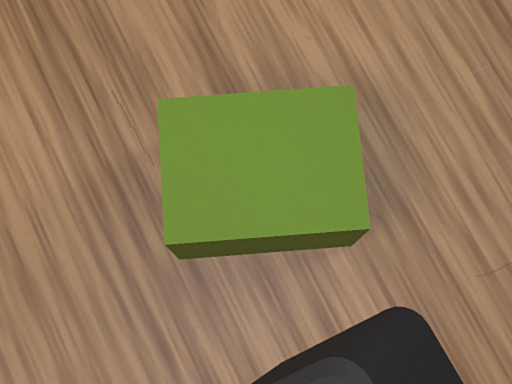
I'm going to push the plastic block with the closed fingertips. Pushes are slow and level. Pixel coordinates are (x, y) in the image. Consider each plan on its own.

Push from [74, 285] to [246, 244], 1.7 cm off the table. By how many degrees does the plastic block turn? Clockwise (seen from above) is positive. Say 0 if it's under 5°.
-24

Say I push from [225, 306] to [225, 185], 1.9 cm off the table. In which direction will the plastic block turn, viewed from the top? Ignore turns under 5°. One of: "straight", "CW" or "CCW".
CW

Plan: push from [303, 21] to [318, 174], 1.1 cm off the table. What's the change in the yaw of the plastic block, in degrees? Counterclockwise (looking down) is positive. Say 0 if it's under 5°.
-50

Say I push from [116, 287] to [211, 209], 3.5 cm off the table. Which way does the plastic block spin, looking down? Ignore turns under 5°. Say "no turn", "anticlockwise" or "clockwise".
no turn

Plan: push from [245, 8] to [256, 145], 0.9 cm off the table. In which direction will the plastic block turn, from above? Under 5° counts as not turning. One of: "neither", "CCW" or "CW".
neither
